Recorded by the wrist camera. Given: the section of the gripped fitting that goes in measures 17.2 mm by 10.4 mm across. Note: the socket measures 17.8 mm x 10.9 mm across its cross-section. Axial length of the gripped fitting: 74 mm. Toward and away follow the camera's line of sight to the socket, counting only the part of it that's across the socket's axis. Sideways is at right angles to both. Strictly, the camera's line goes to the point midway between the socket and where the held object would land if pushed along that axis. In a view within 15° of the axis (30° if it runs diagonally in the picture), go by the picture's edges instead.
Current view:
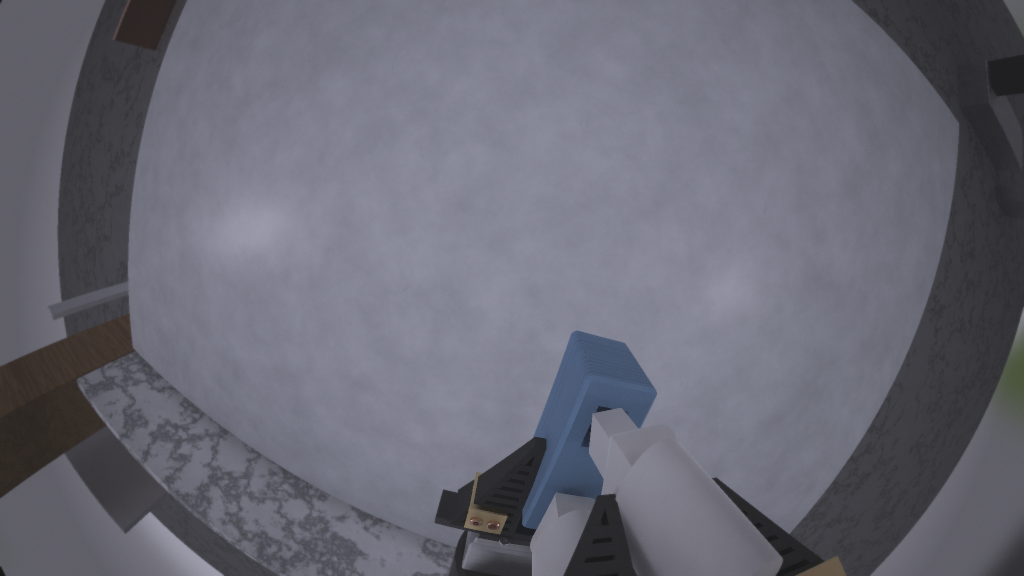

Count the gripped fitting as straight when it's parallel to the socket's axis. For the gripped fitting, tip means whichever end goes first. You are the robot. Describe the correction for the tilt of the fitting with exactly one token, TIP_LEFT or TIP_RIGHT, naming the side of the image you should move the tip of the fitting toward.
TIP_RIGHT
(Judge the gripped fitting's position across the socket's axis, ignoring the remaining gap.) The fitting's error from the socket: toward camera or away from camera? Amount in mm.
Toward camera, 2.6 mm.
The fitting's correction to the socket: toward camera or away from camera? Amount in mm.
Away from camera, 2.6 mm.
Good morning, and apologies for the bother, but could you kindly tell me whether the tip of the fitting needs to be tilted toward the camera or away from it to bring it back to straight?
Away
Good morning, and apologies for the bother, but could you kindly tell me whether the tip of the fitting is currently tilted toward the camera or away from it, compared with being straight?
Toward
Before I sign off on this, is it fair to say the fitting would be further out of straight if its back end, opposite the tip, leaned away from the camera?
Yes
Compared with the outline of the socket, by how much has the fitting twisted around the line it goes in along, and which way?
Anticlockwise, 17.4°.
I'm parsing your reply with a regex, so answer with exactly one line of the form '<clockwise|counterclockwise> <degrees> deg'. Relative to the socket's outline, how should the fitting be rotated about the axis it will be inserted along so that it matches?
clockwise 17.4 deg
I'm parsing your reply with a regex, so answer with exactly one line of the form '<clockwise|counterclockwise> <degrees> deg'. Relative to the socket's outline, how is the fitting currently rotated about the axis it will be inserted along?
counterclockwise 17.4 deg
